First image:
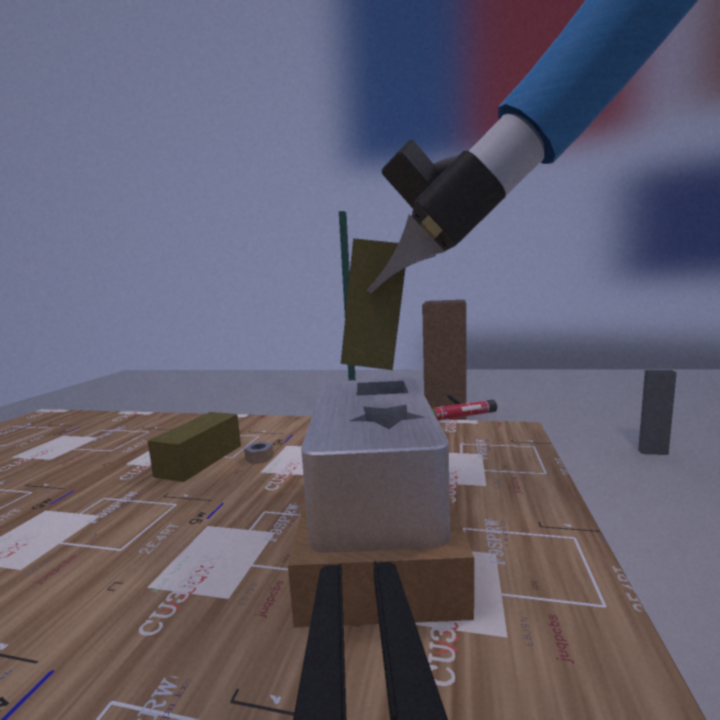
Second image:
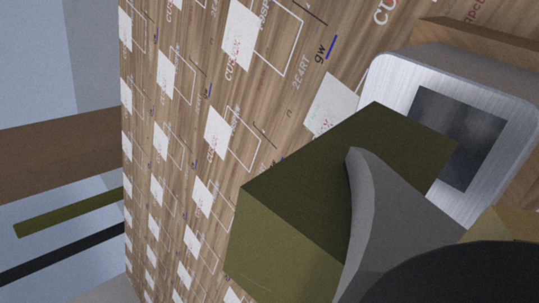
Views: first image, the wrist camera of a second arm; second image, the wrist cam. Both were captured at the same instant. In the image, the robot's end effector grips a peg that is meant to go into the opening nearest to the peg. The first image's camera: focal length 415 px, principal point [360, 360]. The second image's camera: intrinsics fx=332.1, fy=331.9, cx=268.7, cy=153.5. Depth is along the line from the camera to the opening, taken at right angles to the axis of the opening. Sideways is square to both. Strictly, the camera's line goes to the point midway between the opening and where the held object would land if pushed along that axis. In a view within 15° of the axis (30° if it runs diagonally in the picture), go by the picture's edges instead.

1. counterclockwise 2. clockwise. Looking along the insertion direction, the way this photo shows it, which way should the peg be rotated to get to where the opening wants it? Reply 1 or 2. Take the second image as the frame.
1
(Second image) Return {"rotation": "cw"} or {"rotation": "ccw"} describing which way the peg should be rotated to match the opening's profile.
{"rotation": "ccw"}
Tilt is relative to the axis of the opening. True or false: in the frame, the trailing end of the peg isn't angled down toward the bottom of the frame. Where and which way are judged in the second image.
False
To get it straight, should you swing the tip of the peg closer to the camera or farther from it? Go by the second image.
closer
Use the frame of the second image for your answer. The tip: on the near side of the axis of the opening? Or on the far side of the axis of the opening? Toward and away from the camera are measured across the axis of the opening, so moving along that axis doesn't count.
Far side
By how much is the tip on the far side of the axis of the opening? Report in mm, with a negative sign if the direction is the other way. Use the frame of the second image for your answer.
10.8
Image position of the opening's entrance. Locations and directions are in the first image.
[381, 387]
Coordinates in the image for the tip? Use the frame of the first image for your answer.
[368, 362]
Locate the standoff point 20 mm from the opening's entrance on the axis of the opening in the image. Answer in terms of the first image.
[380, 363]
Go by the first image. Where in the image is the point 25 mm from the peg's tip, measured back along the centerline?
[372, 330]
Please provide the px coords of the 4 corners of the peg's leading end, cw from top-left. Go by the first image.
[346, 355], [393, 360], [392, 370], [340, 363]
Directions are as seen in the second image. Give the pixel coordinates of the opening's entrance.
[441, 139]
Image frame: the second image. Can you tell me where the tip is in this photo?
[395, 155]
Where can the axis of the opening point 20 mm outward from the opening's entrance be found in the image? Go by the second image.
[423, 151]
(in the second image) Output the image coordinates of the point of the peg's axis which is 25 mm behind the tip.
[373, 177]
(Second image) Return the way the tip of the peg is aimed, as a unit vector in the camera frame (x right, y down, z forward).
[0.62, -0.37, 0.69]
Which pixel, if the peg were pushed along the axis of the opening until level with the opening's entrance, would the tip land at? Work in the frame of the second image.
[417, 142]
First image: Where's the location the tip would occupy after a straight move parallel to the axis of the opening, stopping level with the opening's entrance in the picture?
[369, 390]
